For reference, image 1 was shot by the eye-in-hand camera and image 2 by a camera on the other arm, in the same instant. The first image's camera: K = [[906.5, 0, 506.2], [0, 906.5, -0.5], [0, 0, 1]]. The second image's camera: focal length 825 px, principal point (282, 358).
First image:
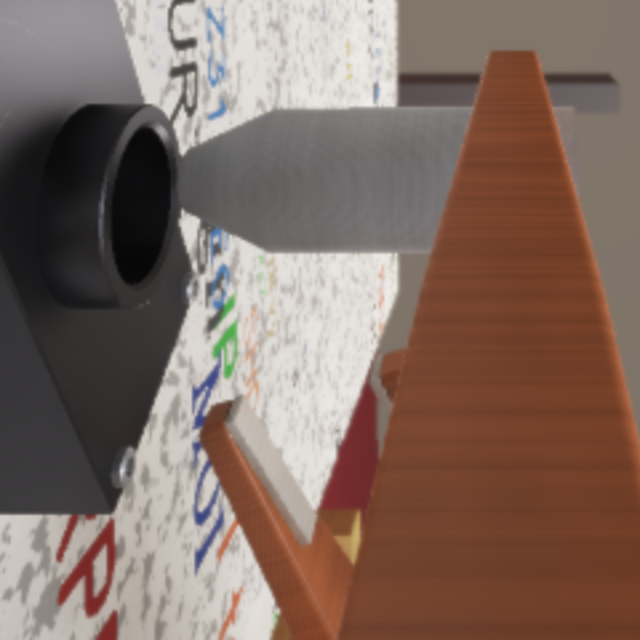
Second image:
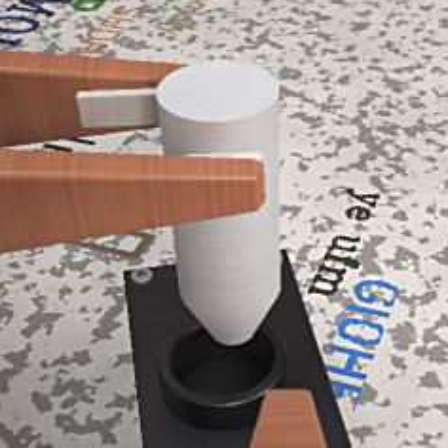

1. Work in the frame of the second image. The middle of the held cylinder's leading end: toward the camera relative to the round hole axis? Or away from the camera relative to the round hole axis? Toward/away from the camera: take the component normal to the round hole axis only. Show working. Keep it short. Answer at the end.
The second image: leading end at (232, 329), round hole at (221, 356)
The first image: leading end at (189, 179), round hole at (147, 204)
Let g be the gap along the axis, d the offset away from the second image's camera, and s the offset to the right in the second image
s ≈ 3.2 mm
In the second image it looks 6.4 mm out along the axis: 0.7 g + 0.71 d - 0.01 s = 6.4
In the first image it looks 6.4 mm out along the axis: 0.93 g - 0.23 d + 0.29 s = 6.4
Solving: g = 6.5 mm, d = 2.6 mm
So: away
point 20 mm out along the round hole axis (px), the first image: (266, 203)
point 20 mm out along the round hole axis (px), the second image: (217, 297)
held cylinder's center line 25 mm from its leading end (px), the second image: (227, 251)
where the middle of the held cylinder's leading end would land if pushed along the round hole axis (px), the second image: (233, 348)
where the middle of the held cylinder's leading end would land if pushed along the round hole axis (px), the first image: (151, 179)
